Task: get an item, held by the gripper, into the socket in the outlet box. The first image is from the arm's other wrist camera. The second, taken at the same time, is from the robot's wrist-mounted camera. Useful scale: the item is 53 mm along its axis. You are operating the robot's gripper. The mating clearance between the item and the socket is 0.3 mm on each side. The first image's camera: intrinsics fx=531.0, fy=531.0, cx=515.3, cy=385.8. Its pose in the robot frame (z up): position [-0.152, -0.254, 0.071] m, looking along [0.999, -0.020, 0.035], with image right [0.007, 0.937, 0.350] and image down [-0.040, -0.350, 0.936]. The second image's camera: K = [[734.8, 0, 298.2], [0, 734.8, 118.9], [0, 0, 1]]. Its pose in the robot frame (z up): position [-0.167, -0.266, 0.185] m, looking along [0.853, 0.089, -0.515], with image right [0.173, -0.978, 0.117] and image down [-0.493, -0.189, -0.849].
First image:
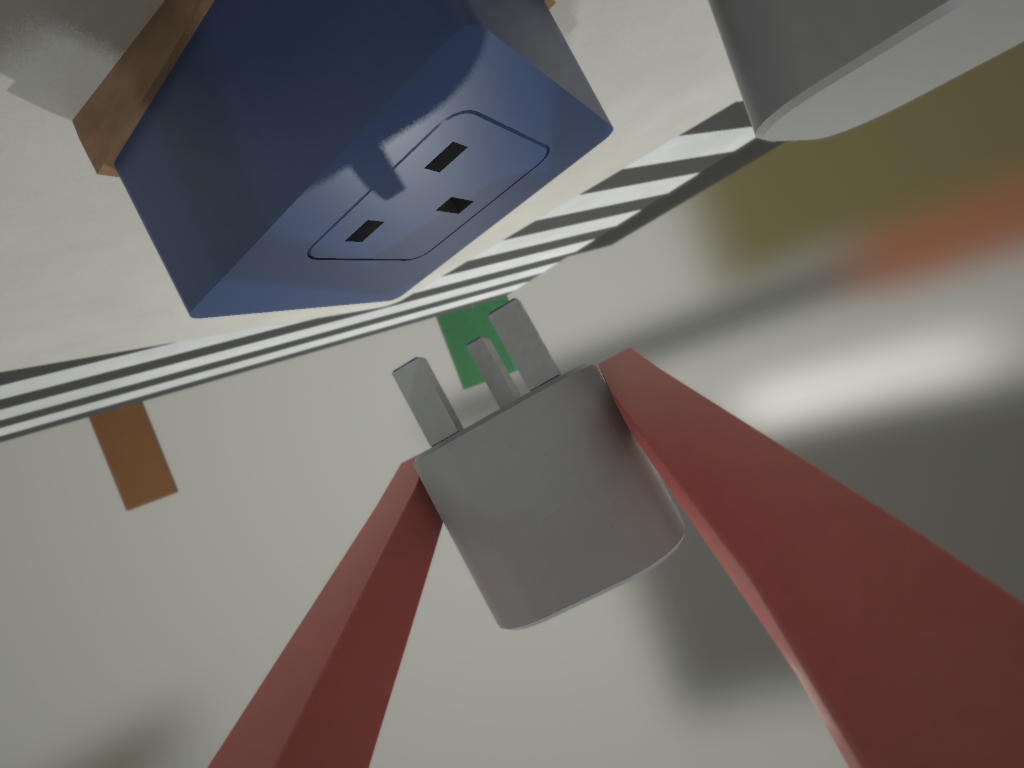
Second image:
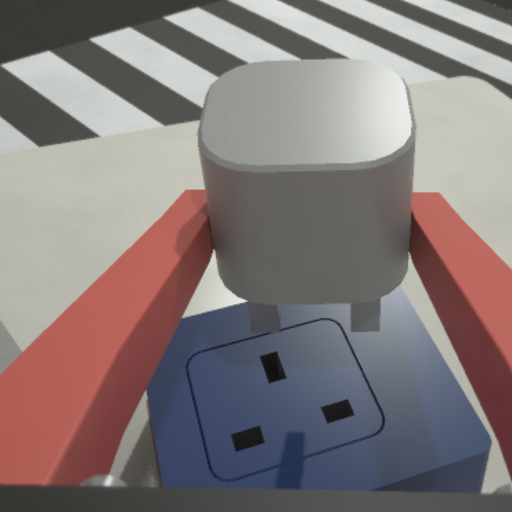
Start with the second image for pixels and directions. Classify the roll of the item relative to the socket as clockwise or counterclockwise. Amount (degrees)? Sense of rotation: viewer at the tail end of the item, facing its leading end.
19° clockwise

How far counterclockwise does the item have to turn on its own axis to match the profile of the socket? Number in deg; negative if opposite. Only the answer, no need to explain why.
19

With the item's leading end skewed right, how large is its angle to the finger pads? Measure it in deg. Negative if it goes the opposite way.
2

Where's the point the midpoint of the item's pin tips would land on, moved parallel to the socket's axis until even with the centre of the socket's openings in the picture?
(316,363)

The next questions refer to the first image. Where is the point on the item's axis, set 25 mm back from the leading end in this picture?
(525,443)

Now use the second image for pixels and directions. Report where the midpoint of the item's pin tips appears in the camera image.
(315,293)

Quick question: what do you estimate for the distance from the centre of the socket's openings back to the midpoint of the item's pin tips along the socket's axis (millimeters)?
25.2

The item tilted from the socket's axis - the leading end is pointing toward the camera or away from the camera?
Away

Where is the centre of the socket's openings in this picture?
(281,391)

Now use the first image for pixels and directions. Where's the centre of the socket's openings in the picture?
(434,202)

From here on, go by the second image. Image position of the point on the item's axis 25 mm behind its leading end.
(311,214)

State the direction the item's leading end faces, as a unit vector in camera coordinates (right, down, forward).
[0.05, 0.81, 0.58]

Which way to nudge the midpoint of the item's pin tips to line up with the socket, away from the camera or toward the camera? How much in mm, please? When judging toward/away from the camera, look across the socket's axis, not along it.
7.9 mm toward

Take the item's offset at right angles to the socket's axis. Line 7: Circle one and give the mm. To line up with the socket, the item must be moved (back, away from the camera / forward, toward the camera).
Forward, toward the camera, 7.9 mm

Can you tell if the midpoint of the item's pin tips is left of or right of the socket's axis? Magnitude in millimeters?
8.8 mm right

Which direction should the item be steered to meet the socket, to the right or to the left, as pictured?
It should be steered to the left.

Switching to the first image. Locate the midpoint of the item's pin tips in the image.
(468,338)

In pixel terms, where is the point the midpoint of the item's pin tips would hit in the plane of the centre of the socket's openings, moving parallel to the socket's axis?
(413,234)

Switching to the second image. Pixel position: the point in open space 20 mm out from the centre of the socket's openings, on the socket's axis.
(278,336)

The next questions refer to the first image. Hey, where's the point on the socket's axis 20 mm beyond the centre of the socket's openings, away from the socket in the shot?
(481,292)

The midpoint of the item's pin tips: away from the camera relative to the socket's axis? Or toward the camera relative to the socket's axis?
Away

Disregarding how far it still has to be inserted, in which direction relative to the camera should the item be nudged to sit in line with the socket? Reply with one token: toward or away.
toward
